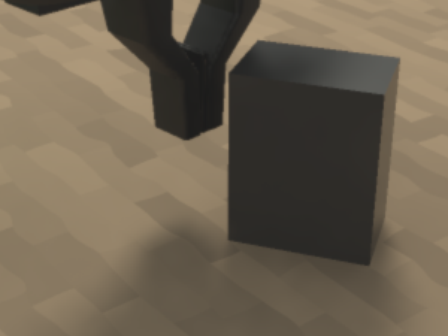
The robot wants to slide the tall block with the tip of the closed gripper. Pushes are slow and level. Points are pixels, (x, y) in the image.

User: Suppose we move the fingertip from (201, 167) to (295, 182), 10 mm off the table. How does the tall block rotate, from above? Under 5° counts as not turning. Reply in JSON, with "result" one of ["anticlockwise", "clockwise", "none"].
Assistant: {"result": "clockwise"}
